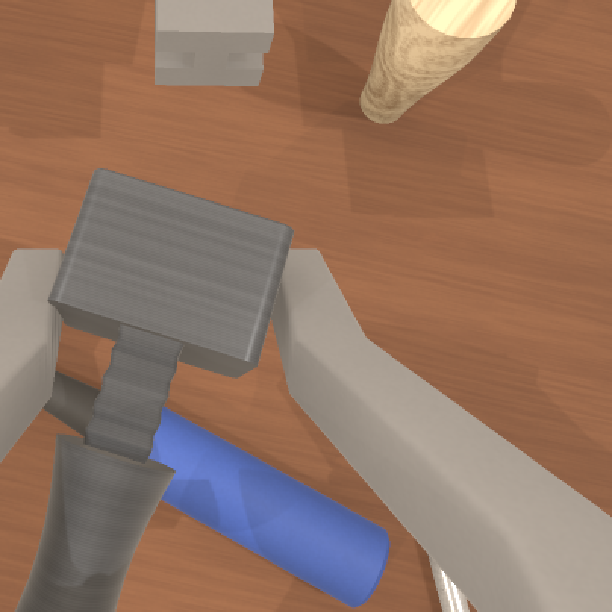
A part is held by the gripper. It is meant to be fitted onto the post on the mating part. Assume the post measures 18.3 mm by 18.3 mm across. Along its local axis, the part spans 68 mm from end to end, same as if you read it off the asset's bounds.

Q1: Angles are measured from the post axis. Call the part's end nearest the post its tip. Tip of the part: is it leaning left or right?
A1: Right.
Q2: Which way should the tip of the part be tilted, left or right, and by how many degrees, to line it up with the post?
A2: Left, 17.9 degrees
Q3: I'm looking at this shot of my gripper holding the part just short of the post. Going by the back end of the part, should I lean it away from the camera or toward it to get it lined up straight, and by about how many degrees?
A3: Toward the camera, 1.6°
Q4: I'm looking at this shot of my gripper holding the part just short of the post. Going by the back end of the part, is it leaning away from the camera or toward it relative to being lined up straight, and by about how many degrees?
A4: Away from the camera, 1.6°
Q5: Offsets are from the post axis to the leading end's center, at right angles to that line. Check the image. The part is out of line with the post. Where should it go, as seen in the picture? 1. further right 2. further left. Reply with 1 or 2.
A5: 1
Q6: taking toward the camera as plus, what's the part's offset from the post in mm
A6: +1.0 mm
